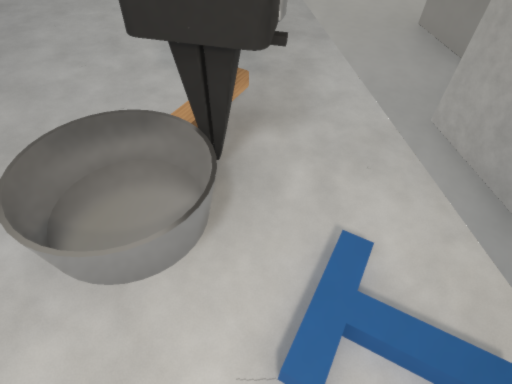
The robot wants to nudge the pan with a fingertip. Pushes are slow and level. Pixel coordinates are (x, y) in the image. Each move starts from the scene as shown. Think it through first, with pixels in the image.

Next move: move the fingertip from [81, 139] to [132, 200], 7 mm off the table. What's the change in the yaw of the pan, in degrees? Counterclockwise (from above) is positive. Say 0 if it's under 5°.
Center of mass: [131, 191]
Looking along the push, its line passes 1 mm right of the center of mass.
That leaves almost no lever to turn it.
Answer: 0

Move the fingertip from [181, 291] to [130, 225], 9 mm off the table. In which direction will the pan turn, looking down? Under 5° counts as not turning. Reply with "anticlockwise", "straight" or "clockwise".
Center of mass: [131, 191]
Looking along the push, its line passes 15 mm left of the center of mass.
Pushing on the left turns it clockwise.
Answer: clockwise

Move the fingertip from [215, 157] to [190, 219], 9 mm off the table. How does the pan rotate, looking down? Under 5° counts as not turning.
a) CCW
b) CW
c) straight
Center of mass: [131, 191]
Looking along the push, its line passes 49 mm left of the center of mass.
Pushing on the left turns it clockwise.
Answer: b

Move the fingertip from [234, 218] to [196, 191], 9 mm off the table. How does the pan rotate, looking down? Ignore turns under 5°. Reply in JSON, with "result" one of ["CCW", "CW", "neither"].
Center of mass: [131, 191]
Looking along the push, its line passes 37 mm right of the center of mass.
Pushing on the right turns it counterclockwise.
Answer: {"result": "CCW"}

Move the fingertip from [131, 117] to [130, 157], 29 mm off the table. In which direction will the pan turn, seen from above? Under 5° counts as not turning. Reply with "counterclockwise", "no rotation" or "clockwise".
Center of mass: [131, 191]
Looking along the push, its line passes 1 mm left of the center of mass.
That leaves almost no lever to turn it.
Answer: no rotation
